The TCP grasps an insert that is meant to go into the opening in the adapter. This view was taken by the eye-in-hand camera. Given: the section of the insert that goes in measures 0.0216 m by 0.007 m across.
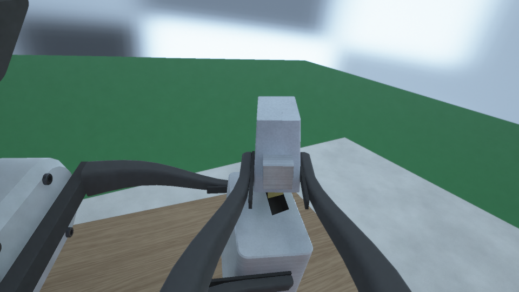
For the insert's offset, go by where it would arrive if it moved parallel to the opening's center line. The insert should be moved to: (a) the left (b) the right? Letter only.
b
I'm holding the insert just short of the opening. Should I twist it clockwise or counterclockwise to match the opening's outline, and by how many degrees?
Counterclockwise, 11 degrees.
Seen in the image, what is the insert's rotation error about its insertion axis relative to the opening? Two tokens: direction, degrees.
clockwise 11
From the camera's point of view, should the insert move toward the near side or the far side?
Toward the near side.
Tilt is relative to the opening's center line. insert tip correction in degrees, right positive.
-9
